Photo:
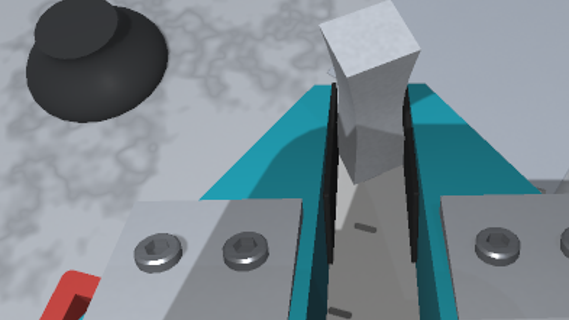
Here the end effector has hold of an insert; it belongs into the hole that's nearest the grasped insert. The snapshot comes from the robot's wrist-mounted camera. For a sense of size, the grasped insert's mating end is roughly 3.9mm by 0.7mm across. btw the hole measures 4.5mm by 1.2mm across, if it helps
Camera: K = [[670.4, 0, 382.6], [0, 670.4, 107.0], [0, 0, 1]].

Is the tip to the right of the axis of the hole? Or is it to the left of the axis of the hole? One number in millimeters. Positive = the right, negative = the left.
1.3

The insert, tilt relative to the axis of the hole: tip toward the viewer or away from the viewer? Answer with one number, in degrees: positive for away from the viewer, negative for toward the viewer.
0

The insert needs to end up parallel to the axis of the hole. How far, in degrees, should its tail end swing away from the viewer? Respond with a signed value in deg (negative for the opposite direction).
0

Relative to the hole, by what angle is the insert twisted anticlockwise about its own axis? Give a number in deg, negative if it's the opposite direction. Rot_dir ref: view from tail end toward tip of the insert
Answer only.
40

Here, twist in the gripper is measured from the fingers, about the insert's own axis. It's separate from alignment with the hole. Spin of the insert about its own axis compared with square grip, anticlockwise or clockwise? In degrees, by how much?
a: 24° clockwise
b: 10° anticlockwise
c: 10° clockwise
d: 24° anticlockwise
d

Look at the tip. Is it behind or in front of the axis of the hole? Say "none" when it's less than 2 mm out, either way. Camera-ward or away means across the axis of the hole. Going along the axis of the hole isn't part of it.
none
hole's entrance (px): (365, 227)
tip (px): (371, 176)
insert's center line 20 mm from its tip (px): (370, 114)
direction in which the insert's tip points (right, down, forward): [-0.01, 0.53, 0.85]
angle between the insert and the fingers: 64°
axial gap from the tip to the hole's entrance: 23.9 mm
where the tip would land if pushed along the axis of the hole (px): (372, 229)
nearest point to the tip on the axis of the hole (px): (363, 174)
